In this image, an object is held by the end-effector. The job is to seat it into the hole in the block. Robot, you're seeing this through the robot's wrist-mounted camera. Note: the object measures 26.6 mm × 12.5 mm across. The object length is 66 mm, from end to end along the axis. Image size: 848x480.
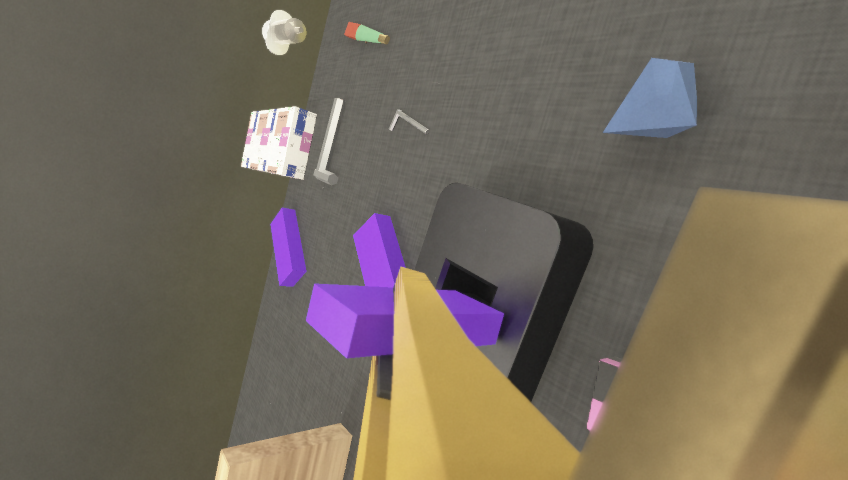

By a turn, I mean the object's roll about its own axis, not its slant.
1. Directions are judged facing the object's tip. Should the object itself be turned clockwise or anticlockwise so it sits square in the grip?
Anticlockwise
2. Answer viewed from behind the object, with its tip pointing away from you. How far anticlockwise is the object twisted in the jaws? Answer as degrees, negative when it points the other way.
5.9
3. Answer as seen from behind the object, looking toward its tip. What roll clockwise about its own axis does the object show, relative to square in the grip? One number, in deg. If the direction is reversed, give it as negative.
-5.9
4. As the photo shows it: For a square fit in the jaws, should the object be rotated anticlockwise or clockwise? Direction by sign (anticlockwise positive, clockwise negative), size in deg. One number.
-5.9
